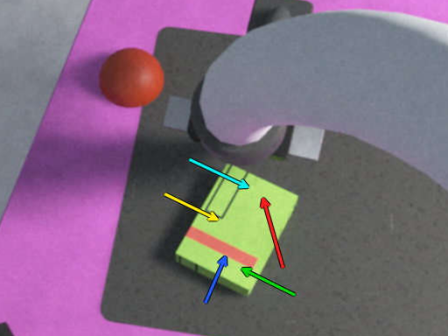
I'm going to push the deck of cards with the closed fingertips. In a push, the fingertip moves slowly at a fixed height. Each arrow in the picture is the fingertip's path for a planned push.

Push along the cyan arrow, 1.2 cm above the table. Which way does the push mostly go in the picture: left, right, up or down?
right

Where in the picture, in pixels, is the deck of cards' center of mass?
(237, 228)

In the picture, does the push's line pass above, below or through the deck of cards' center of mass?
Above it

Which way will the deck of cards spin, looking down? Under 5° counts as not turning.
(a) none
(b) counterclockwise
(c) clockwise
c
